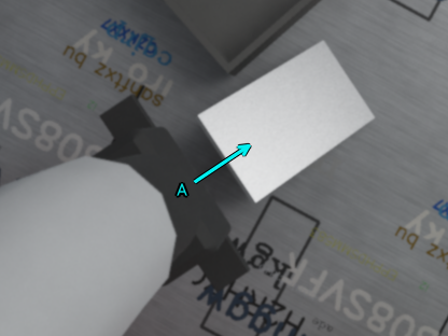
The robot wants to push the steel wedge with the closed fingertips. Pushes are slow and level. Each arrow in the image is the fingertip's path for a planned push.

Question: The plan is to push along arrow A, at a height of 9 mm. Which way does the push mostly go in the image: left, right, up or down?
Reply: right

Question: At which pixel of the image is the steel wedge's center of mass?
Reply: (273, 129)

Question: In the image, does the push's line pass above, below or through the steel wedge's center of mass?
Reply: Through it

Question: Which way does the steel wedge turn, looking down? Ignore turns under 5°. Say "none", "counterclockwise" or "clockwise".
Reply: none
